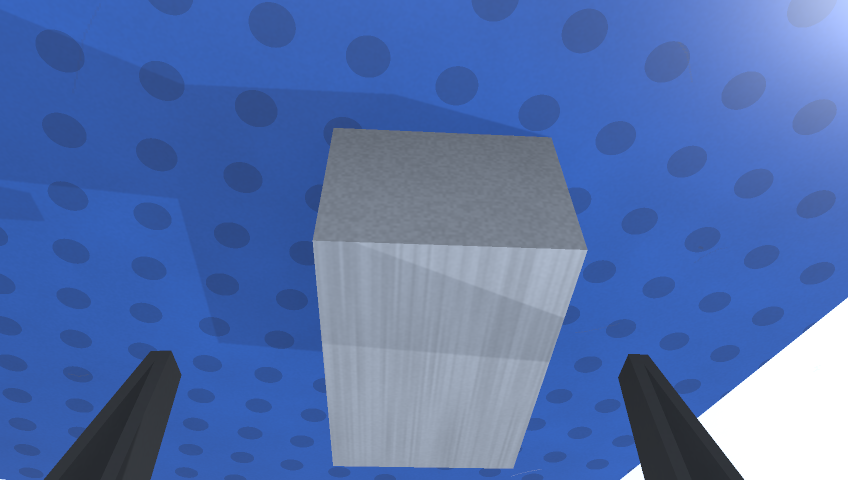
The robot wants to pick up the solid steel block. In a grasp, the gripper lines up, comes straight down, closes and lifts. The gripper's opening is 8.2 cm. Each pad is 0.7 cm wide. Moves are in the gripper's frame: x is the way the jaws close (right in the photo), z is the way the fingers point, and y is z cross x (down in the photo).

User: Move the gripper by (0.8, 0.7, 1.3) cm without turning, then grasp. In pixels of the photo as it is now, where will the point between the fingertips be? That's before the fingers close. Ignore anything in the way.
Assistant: (439, 332)

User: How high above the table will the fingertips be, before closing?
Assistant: 2.2 cm

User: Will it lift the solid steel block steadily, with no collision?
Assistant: Yes.

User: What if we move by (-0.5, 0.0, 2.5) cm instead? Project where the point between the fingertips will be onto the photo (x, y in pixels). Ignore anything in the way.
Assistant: (381, 268)
